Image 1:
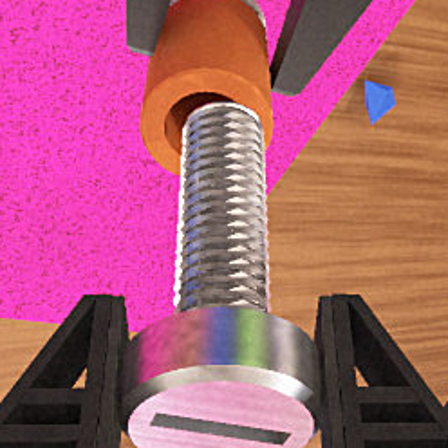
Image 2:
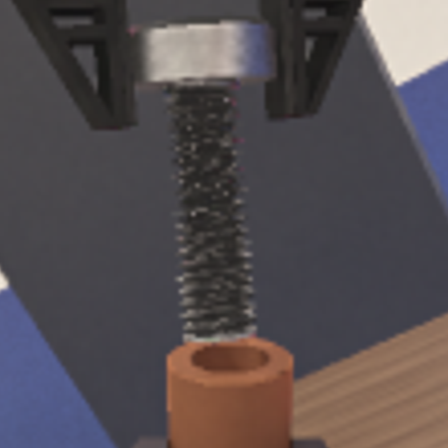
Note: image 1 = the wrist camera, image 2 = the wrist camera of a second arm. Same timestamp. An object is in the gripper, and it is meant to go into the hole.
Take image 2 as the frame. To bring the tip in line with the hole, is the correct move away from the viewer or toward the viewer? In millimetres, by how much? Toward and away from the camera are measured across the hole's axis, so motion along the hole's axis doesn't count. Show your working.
Image 2: tip at [220, 337], hole at [230, 358]
Image 1: tip at [223, 127], hole at [206, 128]
Let g be the gap along the axis, d the offset away from image 2's camera, and s the offset to the right in image 2
s ≈ -1.3 mm
In image 2 it looks 2.6 mm out along the axis: 0.93 g + 0.37 d = 2.6
In image 1 it looks -0.1 mm out along the axis: 0.54 g + 0.81 d - 0.22 s = -0.1
Solving: g = 4.1 mm, d = -3.2 mm
So: away, 3.2 mm
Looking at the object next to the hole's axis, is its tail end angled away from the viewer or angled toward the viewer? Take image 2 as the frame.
away
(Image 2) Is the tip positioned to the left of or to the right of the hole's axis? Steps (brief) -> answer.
Tip at [220, 337], hole at [230, 358]
Gap along the axis ≈ 4.2 mm
Pushed straight in, it lands at [220, 367]
Its miss has a component of 9.5 px to the left
Scale that way ≈ 7.48 px/mm
Offset = 9.5 / 7.48 = 1.3 mm
So: left
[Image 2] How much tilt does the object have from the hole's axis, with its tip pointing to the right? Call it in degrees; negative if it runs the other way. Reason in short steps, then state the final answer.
Tip at [220, 337]
30 mm back along its center line: [201, 98]
If it were straight, that would be at [218, 100]
The difference has a component of 17.3 px to the left
At about 8.24 px/mm, that's 17.3 / 8.24 = 2.1 mm
Its tail end leans asin(2.1 / 30) = 4° that way, so its tip points to the right
So: 4
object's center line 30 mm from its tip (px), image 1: [221, 346]
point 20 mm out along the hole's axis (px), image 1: [202, 227]
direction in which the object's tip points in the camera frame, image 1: [-0.02, -0.66, 0.75]
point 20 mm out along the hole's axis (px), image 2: [229, 211]
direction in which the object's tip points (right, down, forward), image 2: [0.07, 0.97, 0.24]
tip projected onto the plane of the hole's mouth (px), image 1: [223, 109]
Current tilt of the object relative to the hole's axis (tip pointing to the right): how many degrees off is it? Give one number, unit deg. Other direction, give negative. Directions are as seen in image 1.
0
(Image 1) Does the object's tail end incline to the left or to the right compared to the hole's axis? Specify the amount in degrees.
0°
